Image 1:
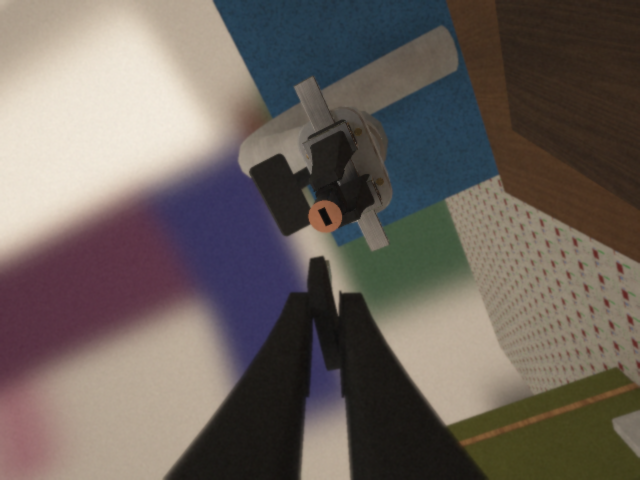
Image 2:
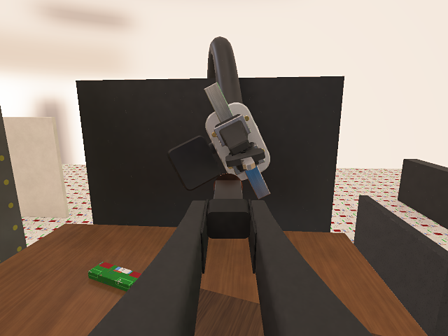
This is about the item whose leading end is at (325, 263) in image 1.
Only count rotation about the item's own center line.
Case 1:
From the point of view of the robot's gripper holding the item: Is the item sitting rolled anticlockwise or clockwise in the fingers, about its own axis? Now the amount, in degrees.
12.5° anticlockwise

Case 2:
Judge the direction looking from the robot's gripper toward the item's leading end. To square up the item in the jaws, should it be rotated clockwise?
Yes

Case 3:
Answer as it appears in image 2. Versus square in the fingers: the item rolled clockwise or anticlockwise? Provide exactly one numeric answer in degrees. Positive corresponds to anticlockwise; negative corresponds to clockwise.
-12.5

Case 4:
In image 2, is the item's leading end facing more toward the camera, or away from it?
Toward

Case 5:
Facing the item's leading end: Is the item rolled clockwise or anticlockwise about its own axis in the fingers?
Clockwise
